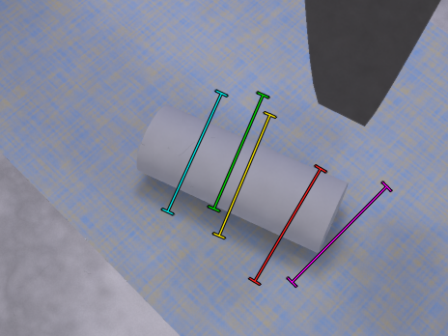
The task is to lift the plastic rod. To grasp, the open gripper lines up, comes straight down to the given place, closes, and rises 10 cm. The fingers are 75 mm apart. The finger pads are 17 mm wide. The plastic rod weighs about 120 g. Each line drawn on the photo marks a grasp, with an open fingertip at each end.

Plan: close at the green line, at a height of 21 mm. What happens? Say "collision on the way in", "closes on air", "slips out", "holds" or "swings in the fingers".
holds
